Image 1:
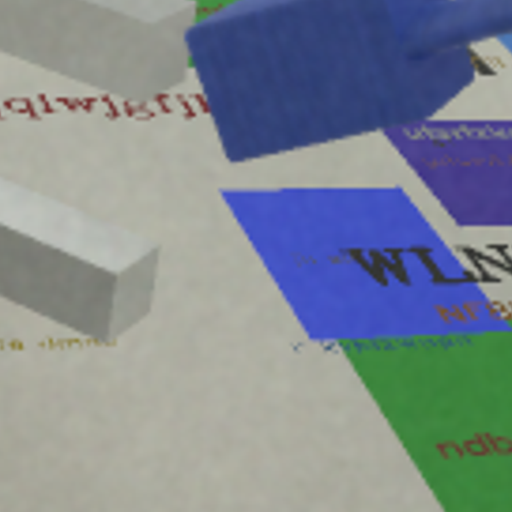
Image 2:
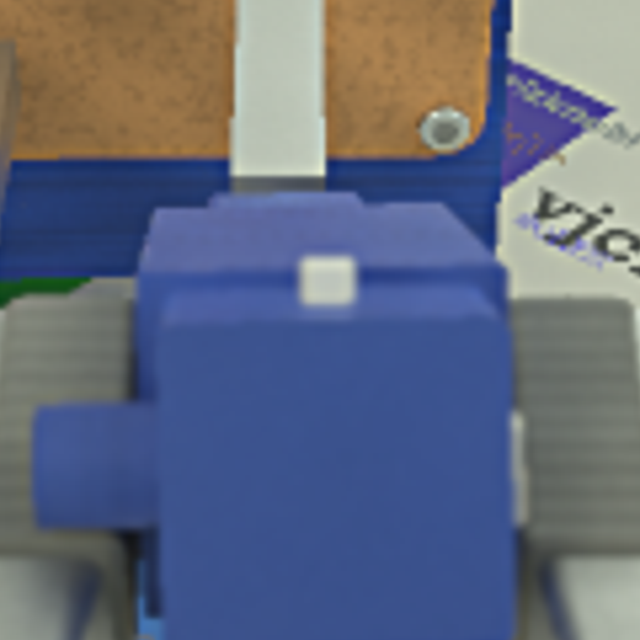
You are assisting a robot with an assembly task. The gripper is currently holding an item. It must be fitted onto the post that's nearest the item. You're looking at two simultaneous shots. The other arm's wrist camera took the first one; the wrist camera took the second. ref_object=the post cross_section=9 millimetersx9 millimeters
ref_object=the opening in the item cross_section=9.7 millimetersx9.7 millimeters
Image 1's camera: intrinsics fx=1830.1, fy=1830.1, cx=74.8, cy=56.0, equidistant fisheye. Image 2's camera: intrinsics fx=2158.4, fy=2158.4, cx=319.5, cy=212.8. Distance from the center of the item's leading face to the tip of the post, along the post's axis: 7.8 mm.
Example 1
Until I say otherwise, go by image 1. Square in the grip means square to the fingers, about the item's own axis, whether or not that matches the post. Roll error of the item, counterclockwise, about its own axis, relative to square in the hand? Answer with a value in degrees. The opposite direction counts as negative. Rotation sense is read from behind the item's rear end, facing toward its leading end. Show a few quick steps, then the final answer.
Across its leading end, its midline runs from [213, 13] to [259, 144]
Square in the fingers, that would run from [214, 12] to [258, 144]
So it's rolled about 1° counterclockwise
=> +1
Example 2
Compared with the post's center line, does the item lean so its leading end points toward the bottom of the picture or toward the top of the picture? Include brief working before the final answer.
Leading end at [236, 78]
20 mm back along its center line: [409, 34]
If it were straight, that would be at [413, 143]
The difference has a component of 99.7 px toward the top of the picture
At about 10.33 px/mm, that's 99.7 / 10.33 = 9.7 mm
Its rear end leans asin(9.7 / 20) = 29° that way, so its leading end points toward the bottom of the picture
=> down
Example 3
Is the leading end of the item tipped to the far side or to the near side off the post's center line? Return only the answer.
far side
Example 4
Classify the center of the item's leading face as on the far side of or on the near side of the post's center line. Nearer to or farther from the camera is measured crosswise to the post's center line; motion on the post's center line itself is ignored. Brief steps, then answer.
Image 1: leading end at [236, 78], post at [169, 52]
Image 2: leading end at [285, 268], post at [278, 213]
Let g be the gap along the axis, d the offset away from image 1's camera, and s the offset downward in image 1
s ≈ 0.2 mm
In image 1 it looks 7.4 mm out along the axis: 0.9 g + 0.43 d = 7.4
In image 2 it looks 0.7 mm across the axis (right is positive): 0.91 d - 0.41 s = 0.7
Solving: g = 7.8 mm, d = 0.9 mm
=> far side
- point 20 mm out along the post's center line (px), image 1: [341, 115]
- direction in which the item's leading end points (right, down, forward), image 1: [-0.78, 0.22, 0.58]
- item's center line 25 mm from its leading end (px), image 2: [294, 308]
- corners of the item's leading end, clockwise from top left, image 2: [207, 194], [359, 191], [362, 341], [211, 344]
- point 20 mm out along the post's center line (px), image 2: [277, 349]
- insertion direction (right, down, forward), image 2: [-0.01, -0.61, 0.79]
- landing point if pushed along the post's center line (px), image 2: [285, 217]
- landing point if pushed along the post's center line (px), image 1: [172, 55]
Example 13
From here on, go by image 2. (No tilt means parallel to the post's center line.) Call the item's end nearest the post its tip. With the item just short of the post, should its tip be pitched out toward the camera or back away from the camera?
Out toward the camera
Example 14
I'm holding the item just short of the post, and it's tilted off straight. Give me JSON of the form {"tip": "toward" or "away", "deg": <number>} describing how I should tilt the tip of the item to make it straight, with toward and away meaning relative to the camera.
{"tip": "toward", "deg": 31}
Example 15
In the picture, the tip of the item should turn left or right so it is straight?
right
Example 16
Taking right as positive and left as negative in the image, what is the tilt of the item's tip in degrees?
-2°
